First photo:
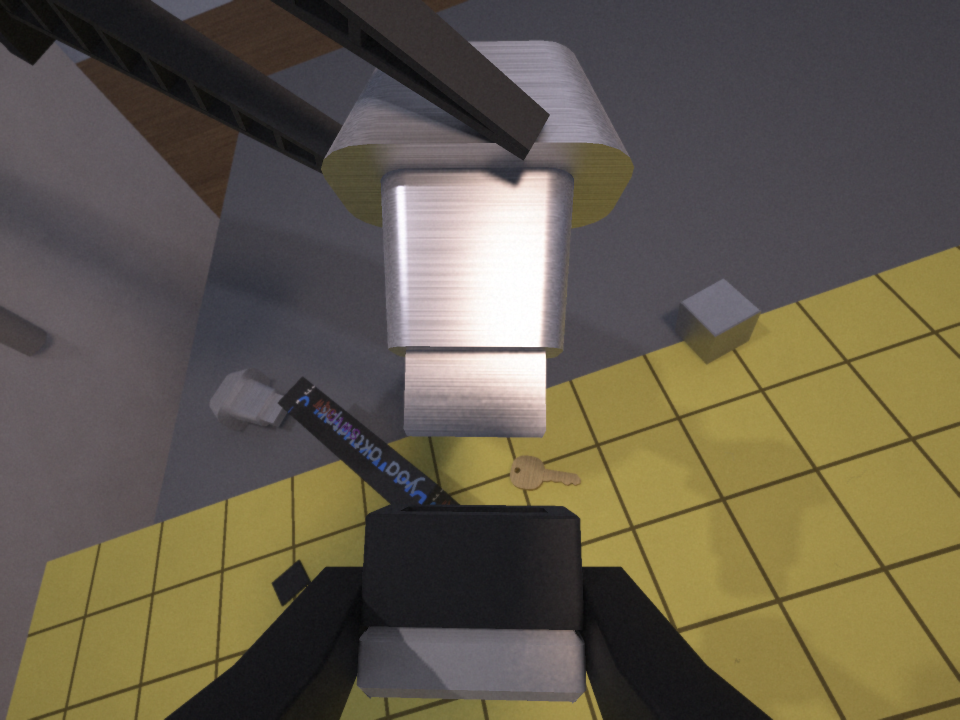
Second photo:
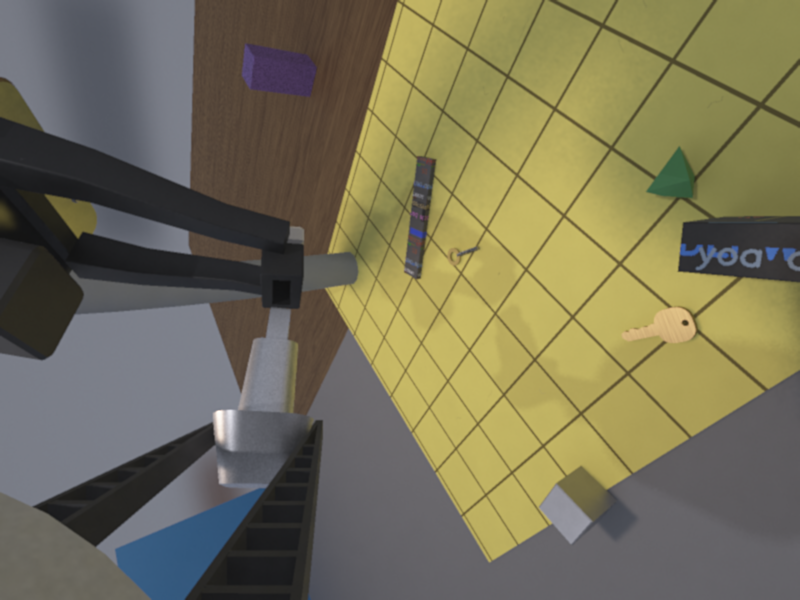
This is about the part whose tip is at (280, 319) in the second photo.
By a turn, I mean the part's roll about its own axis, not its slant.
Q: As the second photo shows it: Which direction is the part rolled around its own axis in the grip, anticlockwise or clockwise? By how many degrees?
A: Clockwise, 15.4 degrees
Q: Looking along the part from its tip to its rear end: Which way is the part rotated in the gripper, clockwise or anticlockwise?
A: Anticlockwise
